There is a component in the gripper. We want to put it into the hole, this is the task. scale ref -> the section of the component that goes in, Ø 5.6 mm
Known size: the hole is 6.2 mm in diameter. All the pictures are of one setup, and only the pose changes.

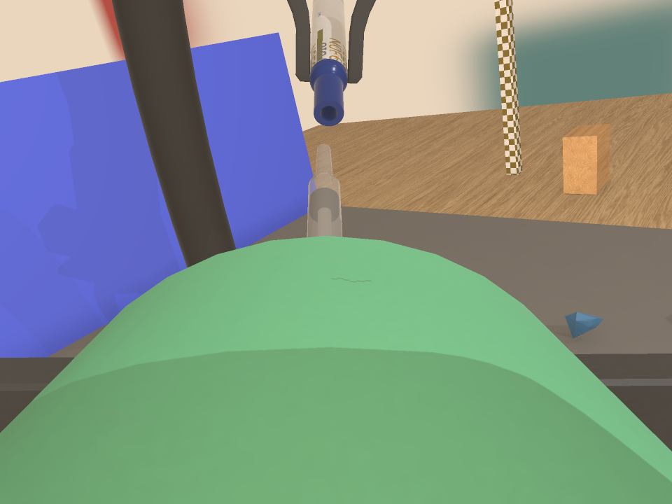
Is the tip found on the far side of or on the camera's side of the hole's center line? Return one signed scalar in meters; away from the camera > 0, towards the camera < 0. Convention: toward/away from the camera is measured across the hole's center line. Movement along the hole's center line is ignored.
+0.001
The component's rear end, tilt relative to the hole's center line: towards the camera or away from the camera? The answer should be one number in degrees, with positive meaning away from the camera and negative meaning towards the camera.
-5
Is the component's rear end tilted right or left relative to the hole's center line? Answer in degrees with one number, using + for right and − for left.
+1
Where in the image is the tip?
[323, 149]

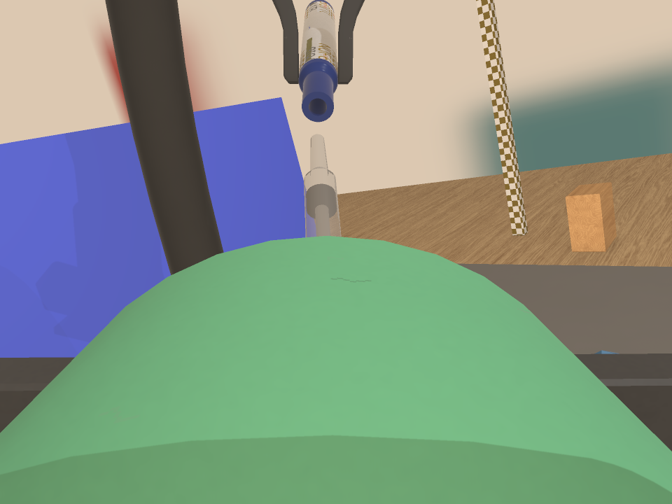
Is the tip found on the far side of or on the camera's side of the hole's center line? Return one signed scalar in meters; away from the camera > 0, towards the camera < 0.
+0.006
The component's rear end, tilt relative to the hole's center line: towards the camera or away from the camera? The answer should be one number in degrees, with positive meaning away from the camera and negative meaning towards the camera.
+9
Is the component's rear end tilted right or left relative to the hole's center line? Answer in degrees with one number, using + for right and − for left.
+3
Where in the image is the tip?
[317, 139]
